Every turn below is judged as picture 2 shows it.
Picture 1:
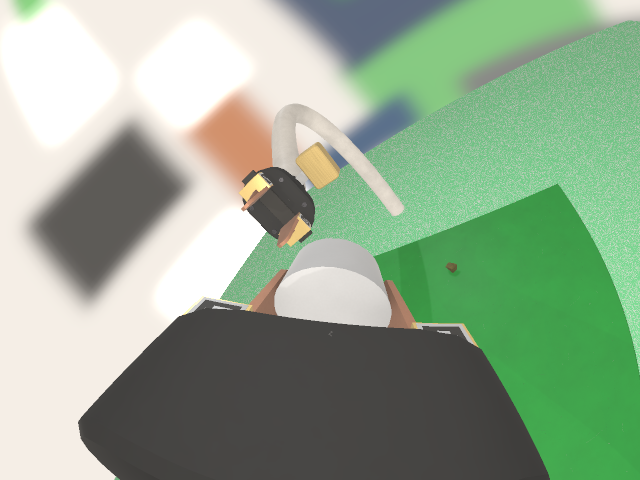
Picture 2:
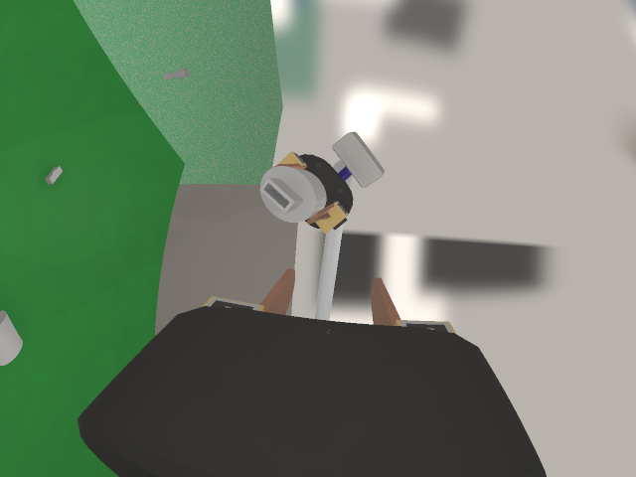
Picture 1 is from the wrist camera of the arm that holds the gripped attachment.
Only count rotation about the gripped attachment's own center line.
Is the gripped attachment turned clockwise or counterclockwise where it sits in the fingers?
Counterclockwise
